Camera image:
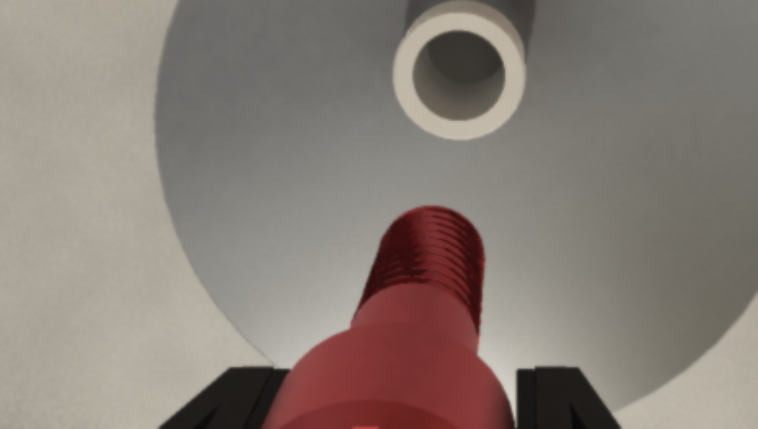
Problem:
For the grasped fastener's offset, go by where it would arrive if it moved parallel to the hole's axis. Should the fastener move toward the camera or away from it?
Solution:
toward

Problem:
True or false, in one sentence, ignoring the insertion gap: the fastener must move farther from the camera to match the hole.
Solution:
False, it must not move farther from the camera.
